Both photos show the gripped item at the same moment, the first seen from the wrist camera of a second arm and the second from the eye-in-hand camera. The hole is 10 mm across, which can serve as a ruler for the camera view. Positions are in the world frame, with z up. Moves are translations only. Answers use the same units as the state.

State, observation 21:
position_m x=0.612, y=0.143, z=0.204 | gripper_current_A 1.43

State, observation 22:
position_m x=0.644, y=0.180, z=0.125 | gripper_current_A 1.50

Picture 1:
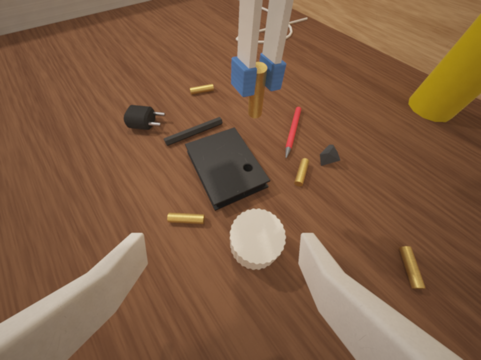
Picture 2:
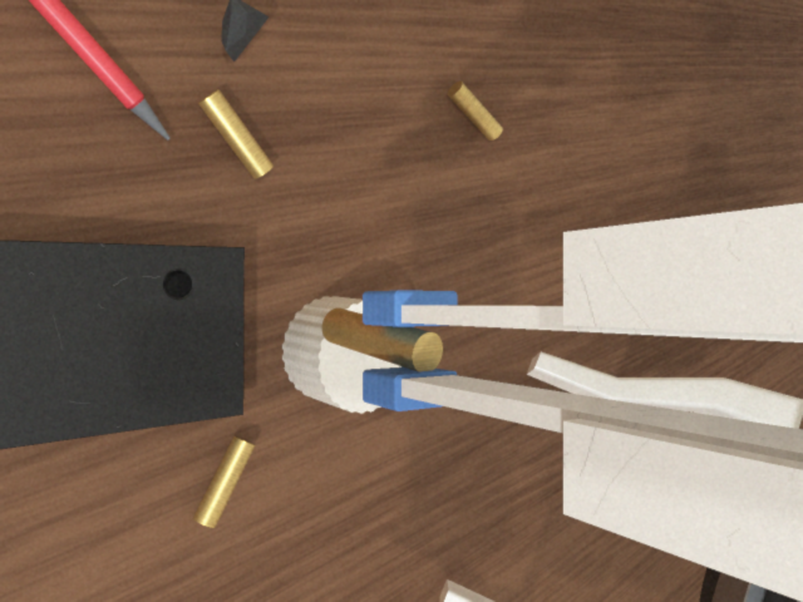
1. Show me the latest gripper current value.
1.50 A
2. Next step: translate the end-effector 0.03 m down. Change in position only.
x=0.000, y=0.000, z=-0.030
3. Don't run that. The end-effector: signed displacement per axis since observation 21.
x=0.032, y=0.037, z=-0.079
